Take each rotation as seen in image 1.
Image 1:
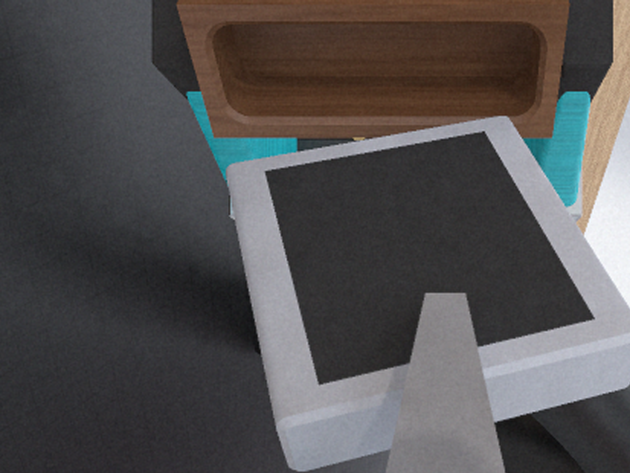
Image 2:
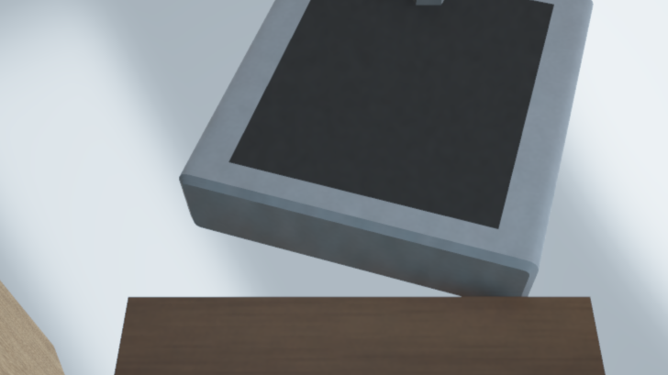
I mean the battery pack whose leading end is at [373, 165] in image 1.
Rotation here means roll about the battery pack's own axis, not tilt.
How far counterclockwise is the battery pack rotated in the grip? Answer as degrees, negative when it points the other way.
0.1
